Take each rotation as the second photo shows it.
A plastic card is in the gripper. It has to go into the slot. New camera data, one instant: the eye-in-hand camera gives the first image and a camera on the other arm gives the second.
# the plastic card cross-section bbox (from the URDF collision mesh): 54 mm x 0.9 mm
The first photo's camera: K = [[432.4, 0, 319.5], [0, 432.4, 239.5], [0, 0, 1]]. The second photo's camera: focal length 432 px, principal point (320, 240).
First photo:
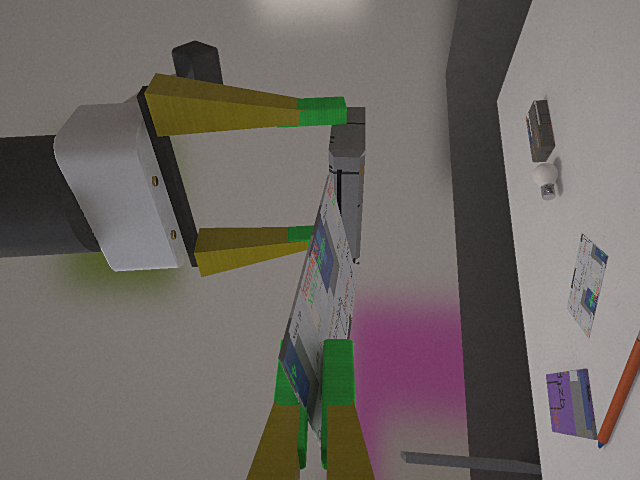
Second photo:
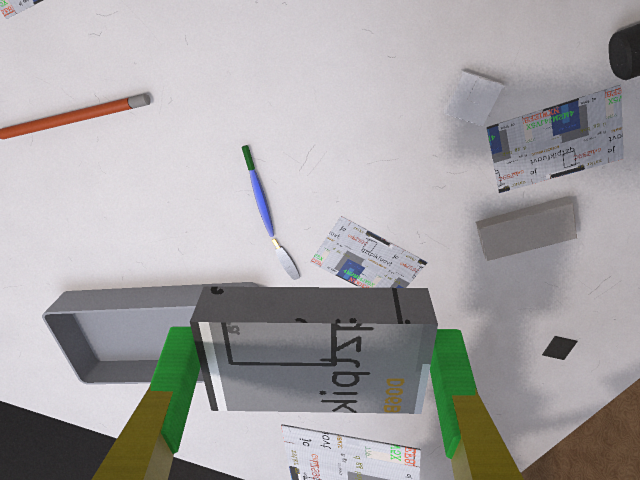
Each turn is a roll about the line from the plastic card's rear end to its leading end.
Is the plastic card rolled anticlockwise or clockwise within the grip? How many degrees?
Clockwise, 13.0 degrees
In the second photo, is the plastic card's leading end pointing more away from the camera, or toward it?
Toward
